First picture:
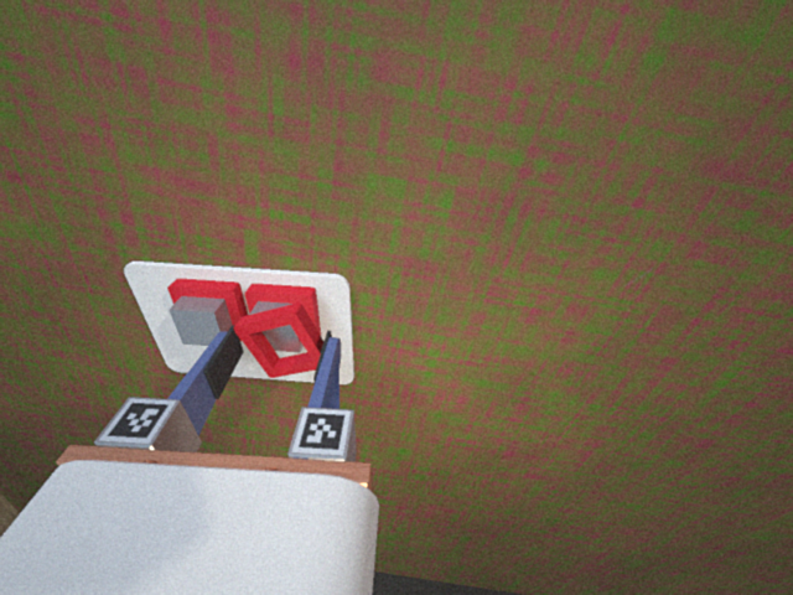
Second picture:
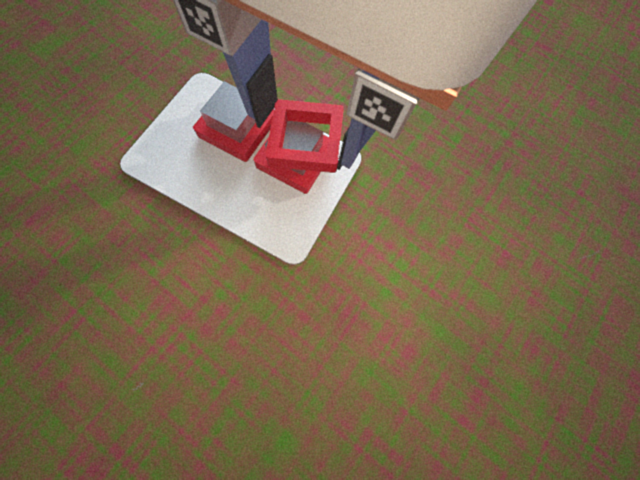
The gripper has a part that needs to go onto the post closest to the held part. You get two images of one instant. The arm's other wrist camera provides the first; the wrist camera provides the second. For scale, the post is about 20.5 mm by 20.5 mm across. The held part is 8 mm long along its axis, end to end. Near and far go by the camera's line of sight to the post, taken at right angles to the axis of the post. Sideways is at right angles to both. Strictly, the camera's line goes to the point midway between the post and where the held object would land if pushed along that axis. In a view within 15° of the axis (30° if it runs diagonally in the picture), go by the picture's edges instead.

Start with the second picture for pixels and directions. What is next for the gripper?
Swing the part's tail end 3° right and 2° to the near side, pivoting on its leading end. Roll it 22° clockwise, as seen from its tail end. Move the part 6 mm left and 3 mm to the far side. Then push it straight on.

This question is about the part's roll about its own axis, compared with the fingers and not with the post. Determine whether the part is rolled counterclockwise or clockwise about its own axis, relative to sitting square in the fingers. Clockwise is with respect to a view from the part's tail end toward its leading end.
counterclockwise

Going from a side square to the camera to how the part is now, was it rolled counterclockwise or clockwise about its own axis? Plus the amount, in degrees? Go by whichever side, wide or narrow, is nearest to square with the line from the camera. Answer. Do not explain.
clockwise, 10°
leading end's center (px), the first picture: x=287, y=336
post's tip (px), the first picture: x=275, y=334
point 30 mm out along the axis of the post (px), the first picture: x=249, y=385
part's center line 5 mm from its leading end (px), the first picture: x=283, y=344
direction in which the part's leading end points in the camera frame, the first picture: [0.13, -0.55, 0.82]
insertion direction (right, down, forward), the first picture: [0.07, -0.57, 0.82]
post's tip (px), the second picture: x=294, y=138
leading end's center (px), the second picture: x=306, y=141
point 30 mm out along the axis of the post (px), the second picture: x=291, y=89
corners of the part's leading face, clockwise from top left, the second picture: x=278, y=111, x=342, y=117, x=336, y=173, x=267, y=166
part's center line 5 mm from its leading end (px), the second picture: x=305, y=134
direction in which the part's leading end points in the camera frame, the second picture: [0.00, 0.31, 0.95]
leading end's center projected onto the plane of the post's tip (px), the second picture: x=306, y=143
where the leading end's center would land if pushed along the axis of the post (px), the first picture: x=288, y=334

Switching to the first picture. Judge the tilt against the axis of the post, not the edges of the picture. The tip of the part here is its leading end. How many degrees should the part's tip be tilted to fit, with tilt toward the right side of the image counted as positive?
-3°

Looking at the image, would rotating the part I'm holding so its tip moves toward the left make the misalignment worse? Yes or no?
No
